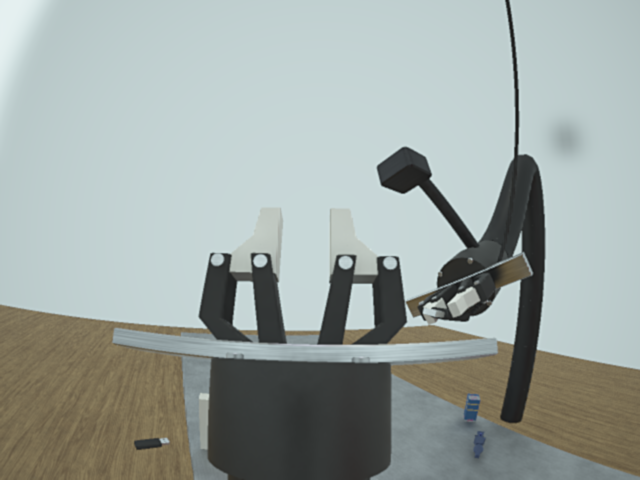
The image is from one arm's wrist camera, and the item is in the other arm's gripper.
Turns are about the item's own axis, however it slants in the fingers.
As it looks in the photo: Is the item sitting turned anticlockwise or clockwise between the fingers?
clockwise
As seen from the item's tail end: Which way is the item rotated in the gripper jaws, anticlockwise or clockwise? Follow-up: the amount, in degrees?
anticlockwise, 26 degrees
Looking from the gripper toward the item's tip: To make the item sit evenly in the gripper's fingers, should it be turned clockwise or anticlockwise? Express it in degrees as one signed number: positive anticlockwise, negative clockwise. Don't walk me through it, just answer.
-26
